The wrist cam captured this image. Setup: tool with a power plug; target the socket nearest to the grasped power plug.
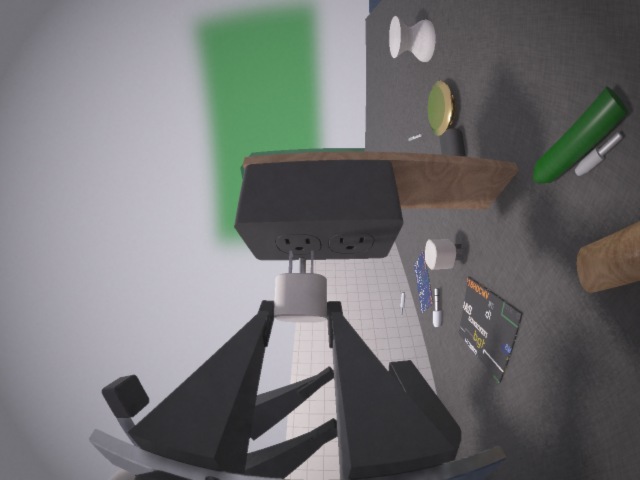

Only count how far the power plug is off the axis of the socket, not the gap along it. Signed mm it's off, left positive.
-2.4 mm

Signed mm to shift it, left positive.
2.4 mm
